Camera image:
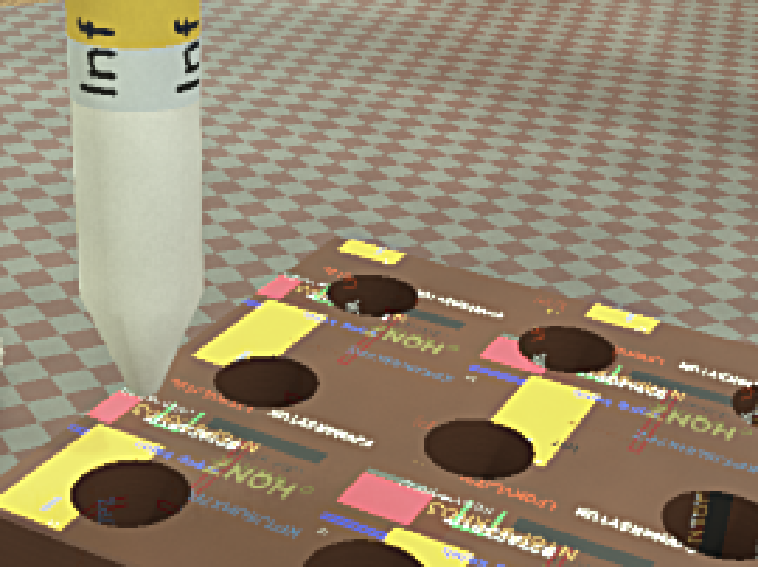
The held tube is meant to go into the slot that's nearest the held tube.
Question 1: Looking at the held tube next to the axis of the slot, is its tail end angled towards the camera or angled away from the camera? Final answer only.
away

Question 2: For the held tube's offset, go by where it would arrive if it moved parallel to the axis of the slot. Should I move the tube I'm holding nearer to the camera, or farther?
I should move it nearer.

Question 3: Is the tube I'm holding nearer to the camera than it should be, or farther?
It's farther than it should be.
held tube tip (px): (144,389)
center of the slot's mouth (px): (130,492)
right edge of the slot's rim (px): (191,490)
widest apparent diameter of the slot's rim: 122 px
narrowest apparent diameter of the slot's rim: 67 px
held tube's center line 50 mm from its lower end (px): (137,145)
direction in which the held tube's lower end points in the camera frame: [-0.03, 0.91, 0.41]

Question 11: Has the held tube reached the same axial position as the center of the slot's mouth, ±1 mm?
no
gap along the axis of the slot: 0.0197 m
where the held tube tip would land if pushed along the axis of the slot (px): (146,473)
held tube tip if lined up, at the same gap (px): (128,407)
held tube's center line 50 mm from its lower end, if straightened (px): (140,151)
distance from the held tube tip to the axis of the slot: 0.0074 m
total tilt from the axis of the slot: 4°
